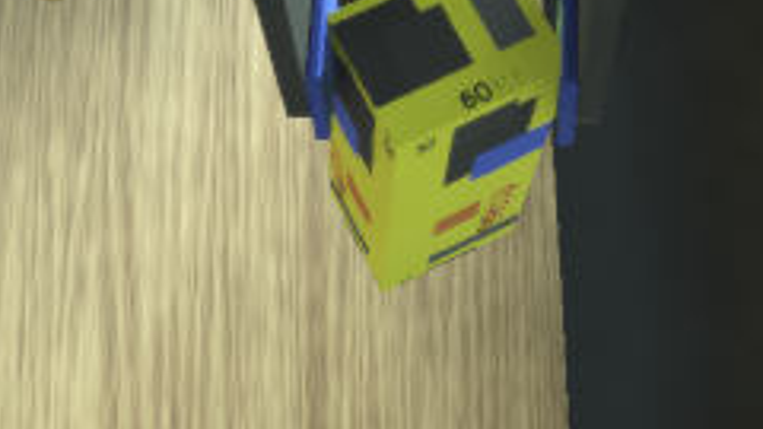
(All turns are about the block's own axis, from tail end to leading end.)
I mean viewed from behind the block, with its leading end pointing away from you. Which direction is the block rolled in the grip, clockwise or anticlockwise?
anticlockwise

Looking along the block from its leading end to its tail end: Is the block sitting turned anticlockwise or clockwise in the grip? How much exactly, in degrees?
clockwise, 29 deg

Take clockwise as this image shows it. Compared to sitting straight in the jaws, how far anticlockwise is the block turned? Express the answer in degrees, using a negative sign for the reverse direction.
29
